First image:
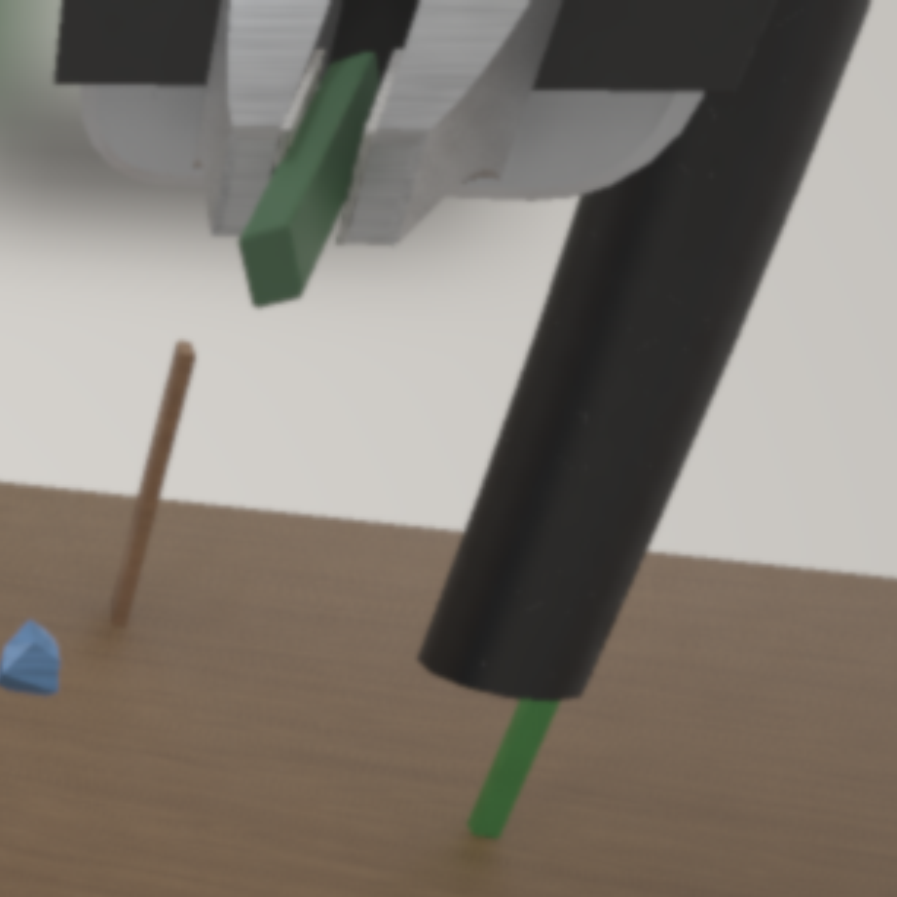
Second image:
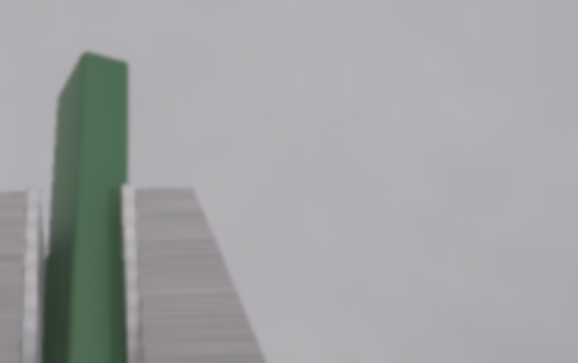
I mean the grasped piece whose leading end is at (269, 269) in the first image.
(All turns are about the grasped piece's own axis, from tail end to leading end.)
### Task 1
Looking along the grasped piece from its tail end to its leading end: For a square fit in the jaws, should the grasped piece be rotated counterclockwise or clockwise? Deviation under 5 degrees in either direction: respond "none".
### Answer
counterclockwise
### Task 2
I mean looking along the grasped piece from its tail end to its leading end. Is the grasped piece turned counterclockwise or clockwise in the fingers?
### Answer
clockwise
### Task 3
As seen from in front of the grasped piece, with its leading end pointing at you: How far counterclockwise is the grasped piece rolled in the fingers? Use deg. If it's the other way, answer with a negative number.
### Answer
+22
